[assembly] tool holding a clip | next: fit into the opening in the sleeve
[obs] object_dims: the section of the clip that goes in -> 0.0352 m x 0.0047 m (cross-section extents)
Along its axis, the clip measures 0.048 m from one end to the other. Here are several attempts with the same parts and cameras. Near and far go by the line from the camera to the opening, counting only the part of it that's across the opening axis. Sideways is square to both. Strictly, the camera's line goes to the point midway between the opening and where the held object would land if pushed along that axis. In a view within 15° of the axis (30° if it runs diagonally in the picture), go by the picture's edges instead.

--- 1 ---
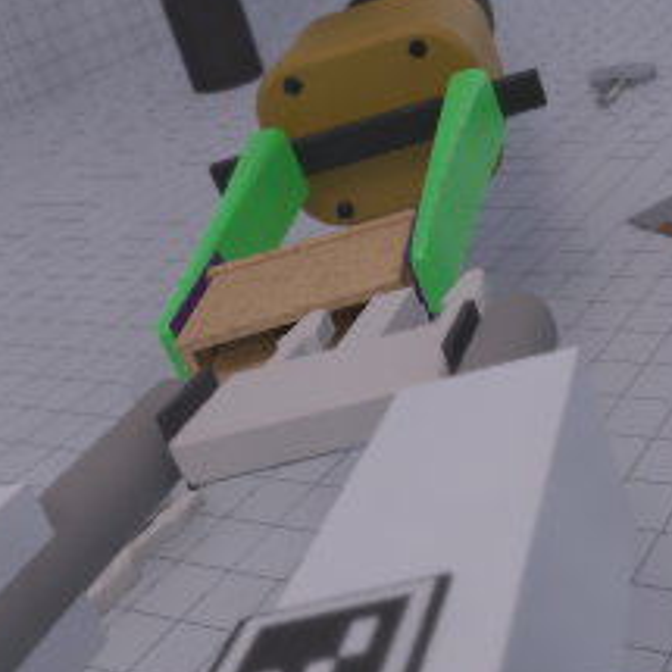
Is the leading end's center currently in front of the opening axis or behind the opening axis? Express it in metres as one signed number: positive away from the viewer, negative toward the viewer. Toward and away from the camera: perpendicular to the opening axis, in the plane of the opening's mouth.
-0.0130
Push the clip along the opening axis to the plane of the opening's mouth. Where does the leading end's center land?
(400, 297)

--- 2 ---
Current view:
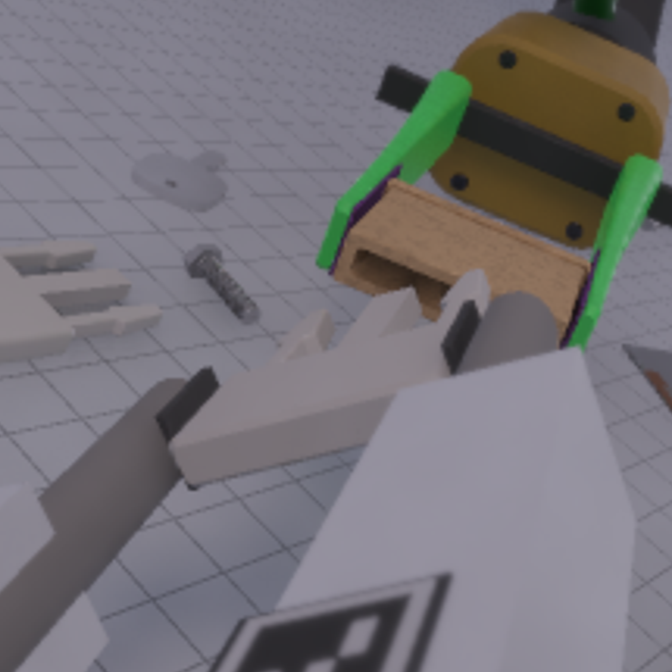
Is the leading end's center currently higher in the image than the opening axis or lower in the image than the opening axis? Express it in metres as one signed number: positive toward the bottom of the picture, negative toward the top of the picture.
-0.0007
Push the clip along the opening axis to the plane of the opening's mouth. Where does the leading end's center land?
(403, 296)

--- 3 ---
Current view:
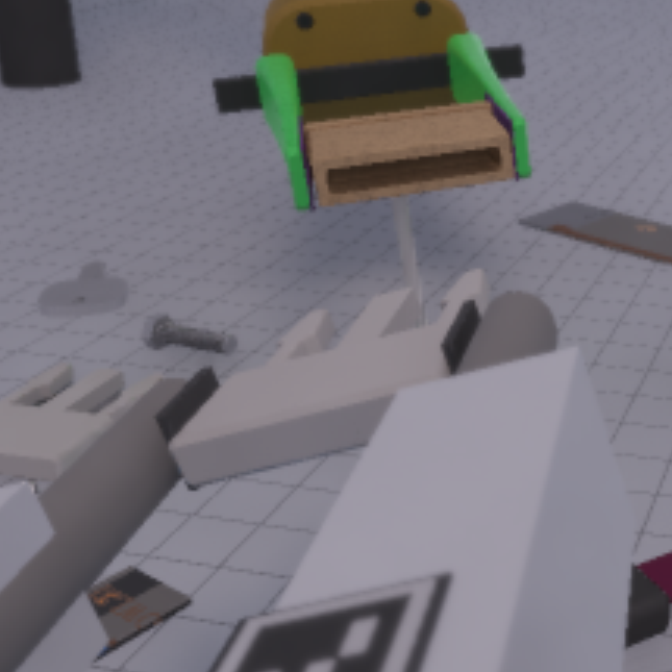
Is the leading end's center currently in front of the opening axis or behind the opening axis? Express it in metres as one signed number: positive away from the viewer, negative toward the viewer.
+0.0081
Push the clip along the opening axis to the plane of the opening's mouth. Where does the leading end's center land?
(377, 222)

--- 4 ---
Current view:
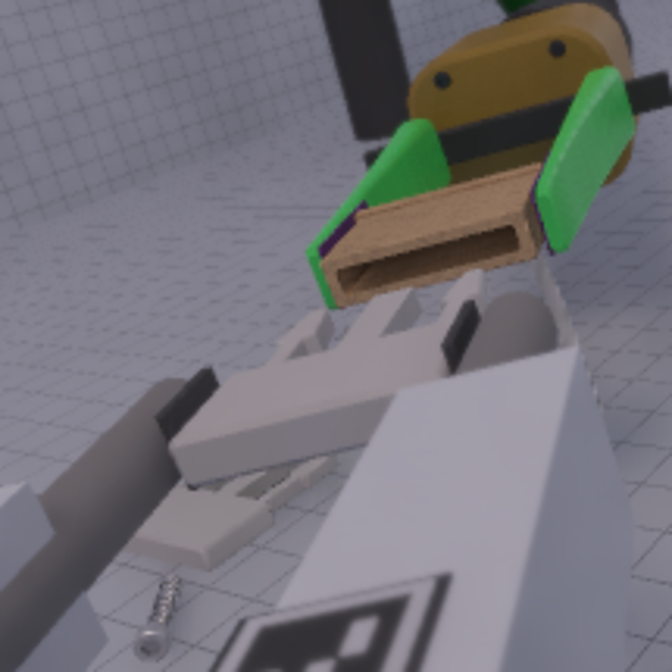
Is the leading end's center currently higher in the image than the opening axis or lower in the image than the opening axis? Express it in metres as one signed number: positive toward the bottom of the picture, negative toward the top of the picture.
0.0000
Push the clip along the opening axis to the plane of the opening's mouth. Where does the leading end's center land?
(427, 260)

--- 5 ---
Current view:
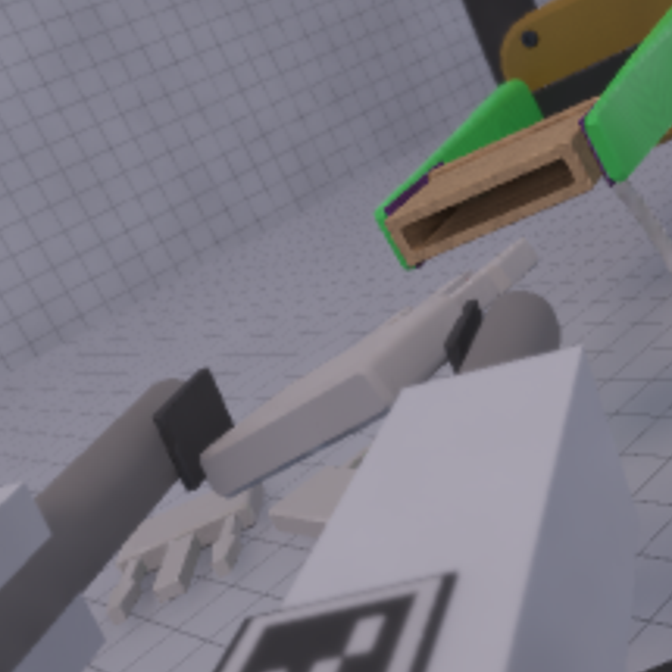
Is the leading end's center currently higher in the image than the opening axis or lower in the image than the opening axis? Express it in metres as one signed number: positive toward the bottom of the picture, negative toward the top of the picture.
+0.0064
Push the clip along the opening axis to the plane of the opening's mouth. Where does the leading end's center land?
(505, 239)

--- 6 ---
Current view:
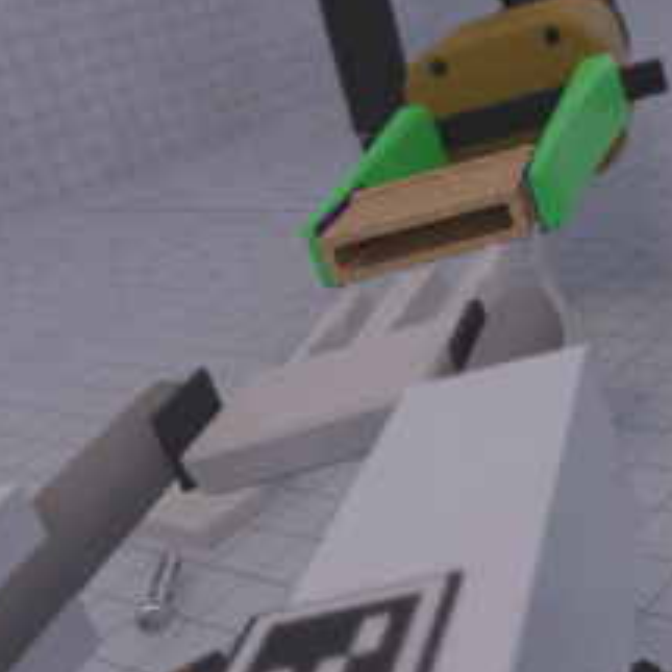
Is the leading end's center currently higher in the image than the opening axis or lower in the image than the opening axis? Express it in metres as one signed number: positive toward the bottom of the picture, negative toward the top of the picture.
-0.0016
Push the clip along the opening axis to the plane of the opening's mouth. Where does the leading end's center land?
(459, 230)

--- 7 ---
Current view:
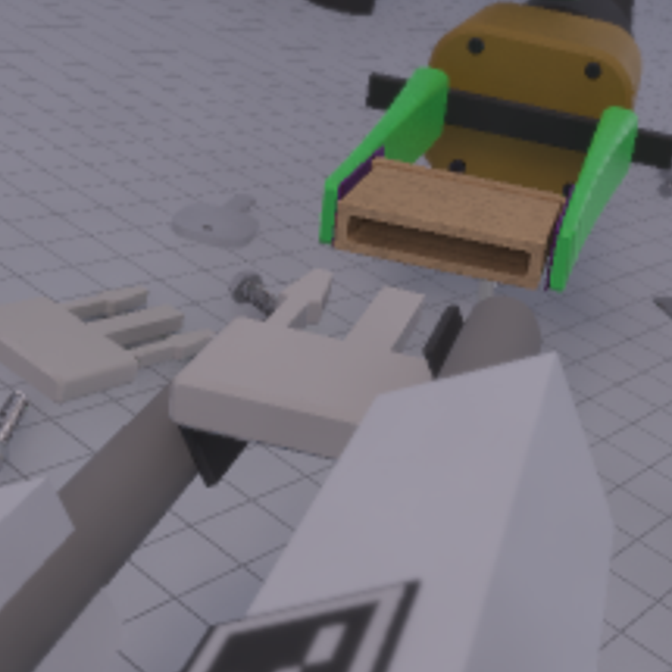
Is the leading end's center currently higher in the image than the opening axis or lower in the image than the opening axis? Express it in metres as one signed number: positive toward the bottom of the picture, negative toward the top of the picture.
+0.0002
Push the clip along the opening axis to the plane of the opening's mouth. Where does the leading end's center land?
(439, 247)

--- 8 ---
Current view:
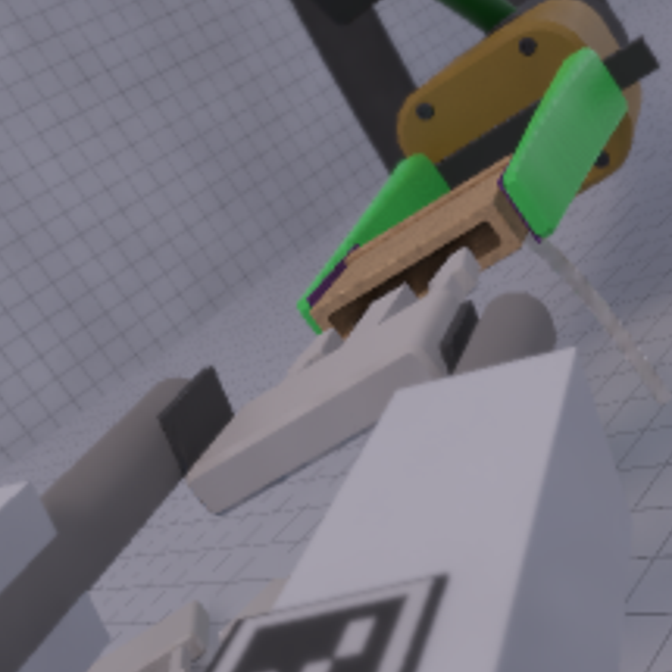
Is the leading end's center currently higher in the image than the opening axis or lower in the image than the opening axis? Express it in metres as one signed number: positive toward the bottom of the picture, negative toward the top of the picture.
0.0000
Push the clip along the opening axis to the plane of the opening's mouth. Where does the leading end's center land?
(413, 280)
